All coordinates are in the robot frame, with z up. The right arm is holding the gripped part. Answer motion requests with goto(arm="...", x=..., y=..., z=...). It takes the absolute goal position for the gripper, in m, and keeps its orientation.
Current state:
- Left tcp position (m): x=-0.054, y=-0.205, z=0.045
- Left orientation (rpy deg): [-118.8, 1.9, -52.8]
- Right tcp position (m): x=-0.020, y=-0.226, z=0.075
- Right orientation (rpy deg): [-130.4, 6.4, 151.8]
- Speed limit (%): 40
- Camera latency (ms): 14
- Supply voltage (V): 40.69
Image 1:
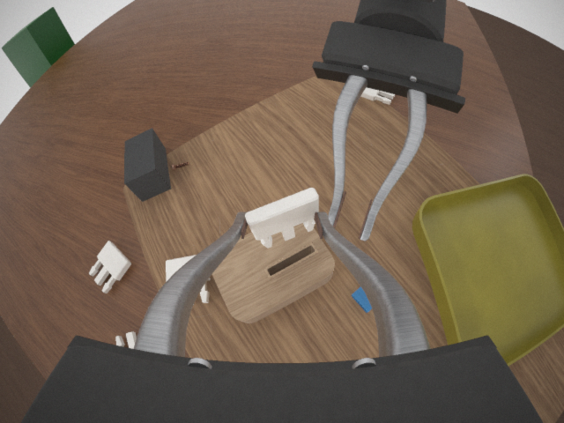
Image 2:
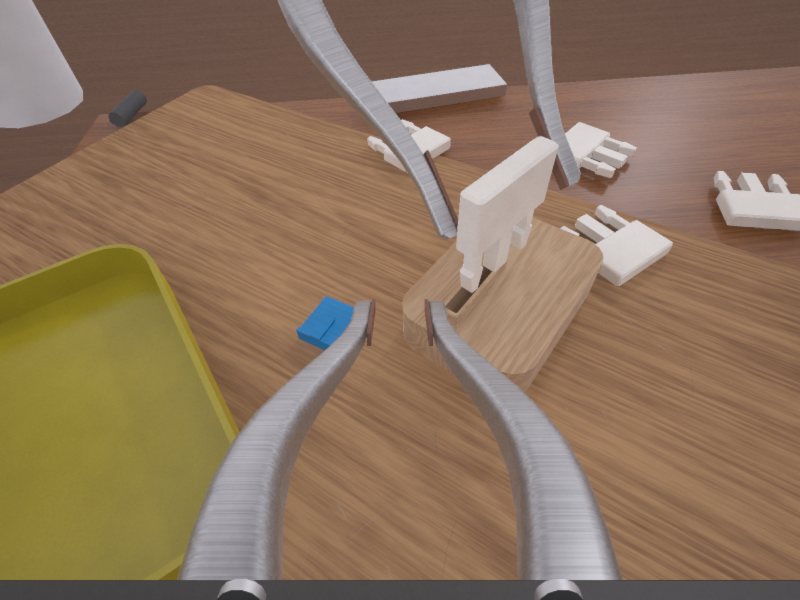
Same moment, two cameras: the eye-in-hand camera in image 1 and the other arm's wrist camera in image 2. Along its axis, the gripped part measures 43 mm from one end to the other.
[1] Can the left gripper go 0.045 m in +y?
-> goto(arm="left", x=-0.054, y=-0.160, z=0.045)
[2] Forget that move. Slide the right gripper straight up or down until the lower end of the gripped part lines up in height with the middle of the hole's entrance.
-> goto(arm="right", x=-0.020, y=-0.226, z=0.054)
